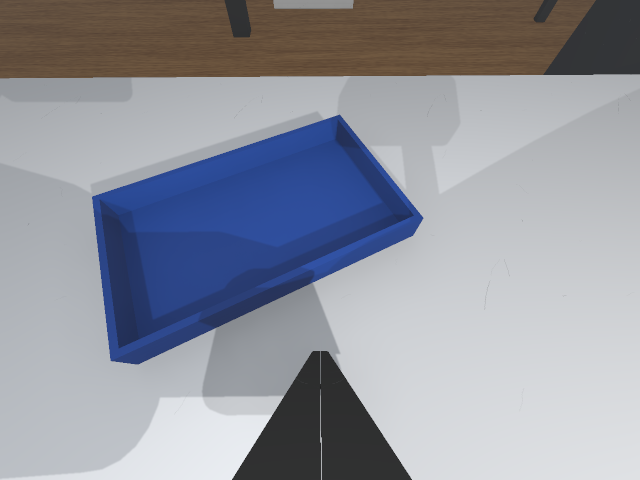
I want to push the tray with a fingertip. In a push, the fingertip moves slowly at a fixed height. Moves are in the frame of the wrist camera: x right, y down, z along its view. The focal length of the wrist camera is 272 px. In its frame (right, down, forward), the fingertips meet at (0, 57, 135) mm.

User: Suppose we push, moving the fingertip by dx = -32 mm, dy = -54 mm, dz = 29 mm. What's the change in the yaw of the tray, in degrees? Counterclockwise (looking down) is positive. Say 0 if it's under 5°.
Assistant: 0

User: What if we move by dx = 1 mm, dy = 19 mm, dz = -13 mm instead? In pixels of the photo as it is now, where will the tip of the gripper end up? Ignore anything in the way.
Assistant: (322, 407)

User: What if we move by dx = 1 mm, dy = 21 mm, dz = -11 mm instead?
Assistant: (323, 410)

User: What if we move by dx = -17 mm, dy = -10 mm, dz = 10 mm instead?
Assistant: (288, 327)

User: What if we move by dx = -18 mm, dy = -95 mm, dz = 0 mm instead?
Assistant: (283, 162)
